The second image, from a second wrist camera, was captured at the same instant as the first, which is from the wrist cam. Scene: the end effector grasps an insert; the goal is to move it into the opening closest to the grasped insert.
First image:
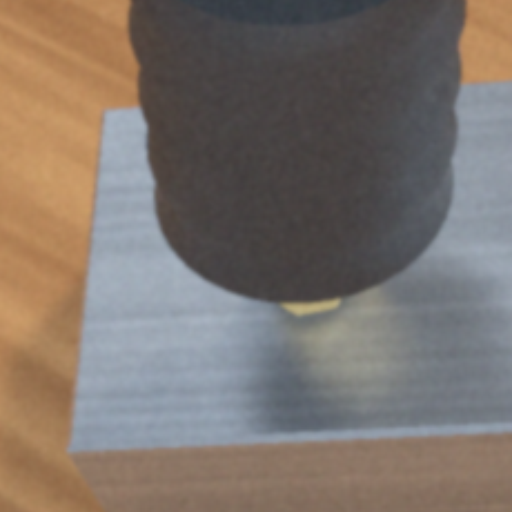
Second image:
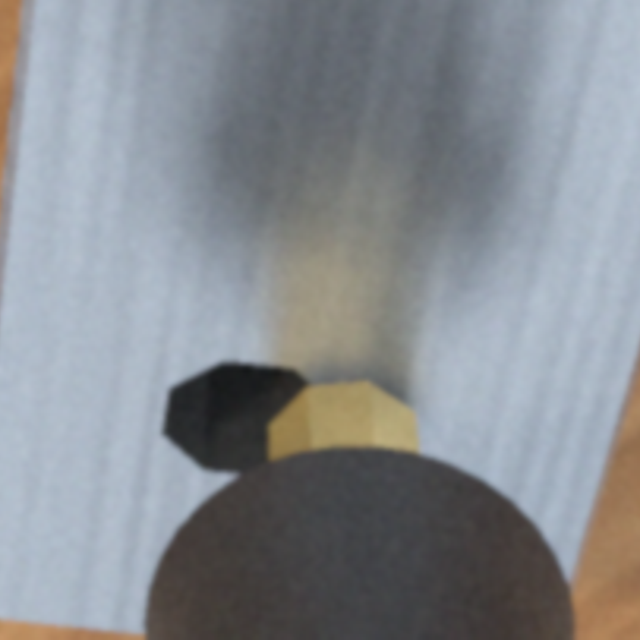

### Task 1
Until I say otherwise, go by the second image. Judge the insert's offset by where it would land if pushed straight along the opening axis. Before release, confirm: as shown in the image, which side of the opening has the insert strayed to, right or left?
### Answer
Right
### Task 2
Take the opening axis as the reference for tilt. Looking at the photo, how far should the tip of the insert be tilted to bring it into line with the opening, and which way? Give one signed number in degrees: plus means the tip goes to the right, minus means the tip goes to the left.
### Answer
2°
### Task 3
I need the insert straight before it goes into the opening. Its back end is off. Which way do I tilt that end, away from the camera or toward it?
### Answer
Away from the camera.
